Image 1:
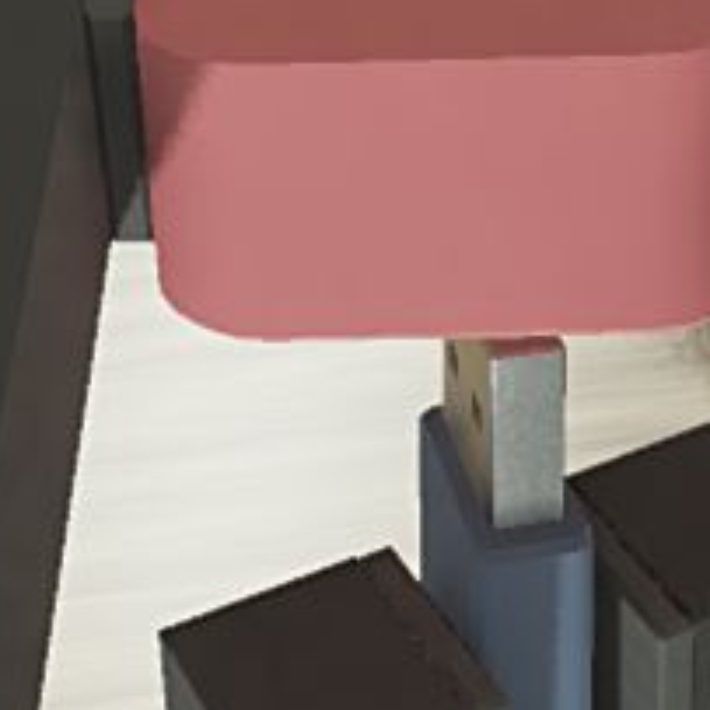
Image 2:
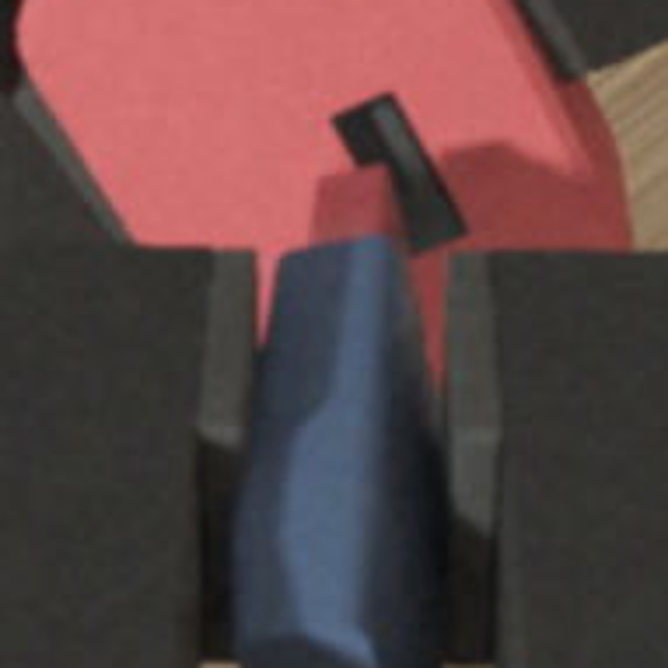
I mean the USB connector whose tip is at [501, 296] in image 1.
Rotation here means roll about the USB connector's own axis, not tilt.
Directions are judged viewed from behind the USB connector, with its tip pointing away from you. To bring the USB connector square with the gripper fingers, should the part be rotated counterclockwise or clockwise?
Clockwise
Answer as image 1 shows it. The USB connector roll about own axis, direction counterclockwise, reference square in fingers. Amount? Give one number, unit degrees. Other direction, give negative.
-14
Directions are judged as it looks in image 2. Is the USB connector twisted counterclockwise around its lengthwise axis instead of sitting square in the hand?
Yes
